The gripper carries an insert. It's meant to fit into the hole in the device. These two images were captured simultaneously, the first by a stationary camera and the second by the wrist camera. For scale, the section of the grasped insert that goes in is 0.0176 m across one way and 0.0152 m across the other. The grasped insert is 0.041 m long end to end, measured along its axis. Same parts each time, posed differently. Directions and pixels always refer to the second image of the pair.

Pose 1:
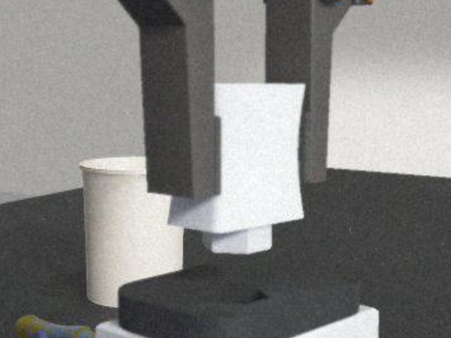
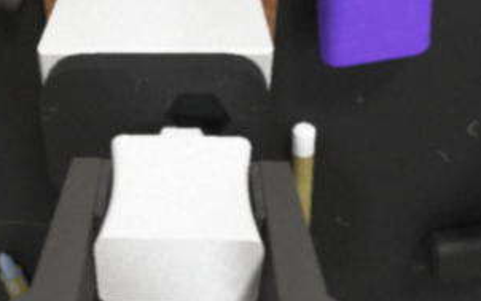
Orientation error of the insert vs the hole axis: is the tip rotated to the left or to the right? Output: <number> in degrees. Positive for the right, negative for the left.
1

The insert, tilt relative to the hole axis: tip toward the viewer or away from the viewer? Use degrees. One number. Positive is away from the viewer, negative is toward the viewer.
-1
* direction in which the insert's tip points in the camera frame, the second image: [0.03, -0.61, 0.79]

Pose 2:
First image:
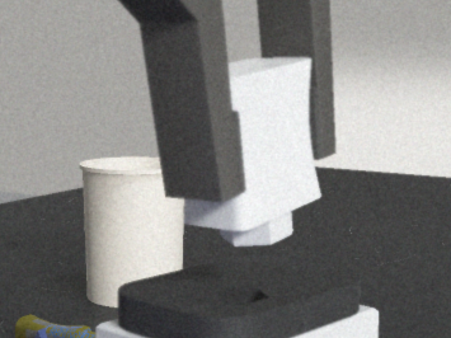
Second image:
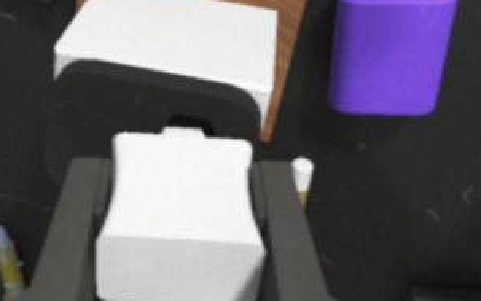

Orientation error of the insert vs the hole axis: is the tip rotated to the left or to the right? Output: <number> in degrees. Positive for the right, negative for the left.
-8

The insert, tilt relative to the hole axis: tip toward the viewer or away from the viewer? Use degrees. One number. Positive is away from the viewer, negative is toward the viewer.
0
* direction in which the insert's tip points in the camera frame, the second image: [0.03, -0.61, 0.79]

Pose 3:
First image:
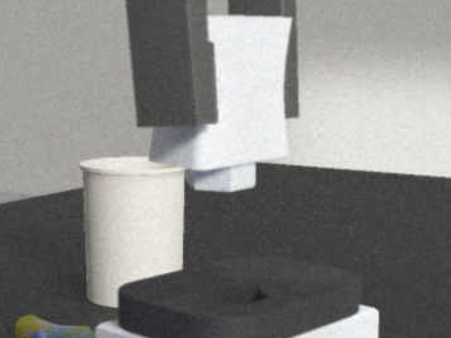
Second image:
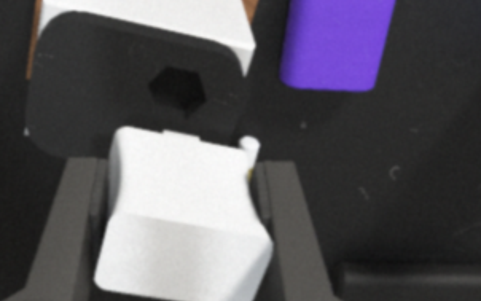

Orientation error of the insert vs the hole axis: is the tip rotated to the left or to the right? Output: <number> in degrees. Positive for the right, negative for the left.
-2

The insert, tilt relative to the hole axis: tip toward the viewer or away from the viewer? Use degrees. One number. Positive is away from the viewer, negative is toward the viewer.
1
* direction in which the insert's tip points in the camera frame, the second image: [-0.04, -0.51, 0.86]

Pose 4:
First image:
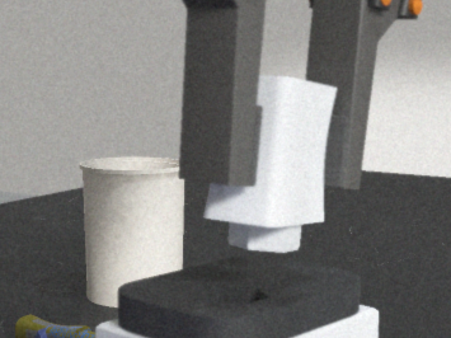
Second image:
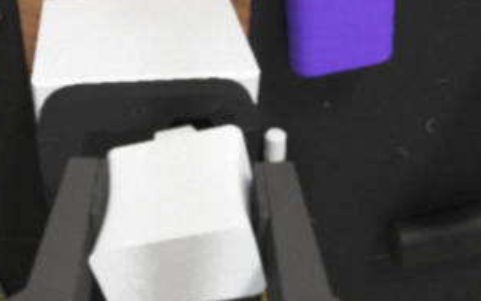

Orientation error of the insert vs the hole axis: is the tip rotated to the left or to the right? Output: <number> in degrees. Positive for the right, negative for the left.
7
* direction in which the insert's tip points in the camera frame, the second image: [0.03, -0.61, 0.79]
